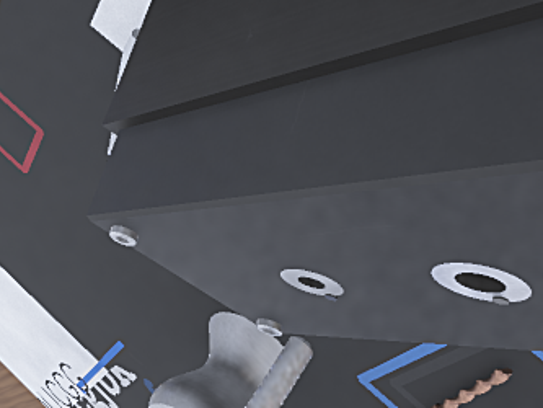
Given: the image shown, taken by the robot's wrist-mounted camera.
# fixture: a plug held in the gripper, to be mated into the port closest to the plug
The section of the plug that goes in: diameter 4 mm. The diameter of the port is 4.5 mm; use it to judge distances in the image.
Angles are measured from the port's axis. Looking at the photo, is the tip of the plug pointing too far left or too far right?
It's pointing too far right.
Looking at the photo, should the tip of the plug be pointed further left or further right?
It should be pointed further left.
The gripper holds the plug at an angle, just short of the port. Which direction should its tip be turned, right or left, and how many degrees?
Left, 20 degrees
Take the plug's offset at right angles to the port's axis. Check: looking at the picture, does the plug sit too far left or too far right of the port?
Too far right
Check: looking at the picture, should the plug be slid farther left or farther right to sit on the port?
Farther left
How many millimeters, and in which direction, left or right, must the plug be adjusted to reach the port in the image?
0.6 mm, left
